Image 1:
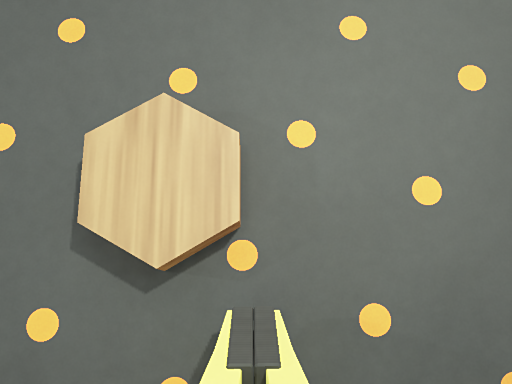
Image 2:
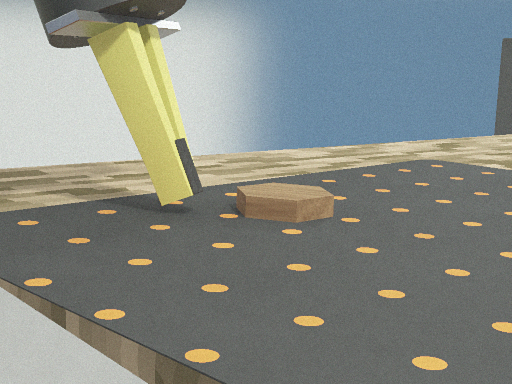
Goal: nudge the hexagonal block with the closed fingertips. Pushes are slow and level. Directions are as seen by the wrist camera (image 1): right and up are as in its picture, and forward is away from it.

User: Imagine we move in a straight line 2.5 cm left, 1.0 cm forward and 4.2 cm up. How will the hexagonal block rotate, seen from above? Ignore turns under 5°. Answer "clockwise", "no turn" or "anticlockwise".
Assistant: no turn
